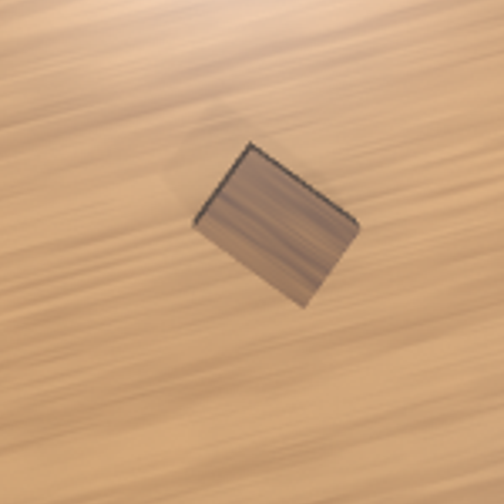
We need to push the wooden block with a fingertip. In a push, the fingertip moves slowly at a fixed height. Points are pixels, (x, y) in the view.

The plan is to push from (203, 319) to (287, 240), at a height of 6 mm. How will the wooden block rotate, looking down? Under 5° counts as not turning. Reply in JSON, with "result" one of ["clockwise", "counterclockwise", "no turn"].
{"result": "counterclockwise"}
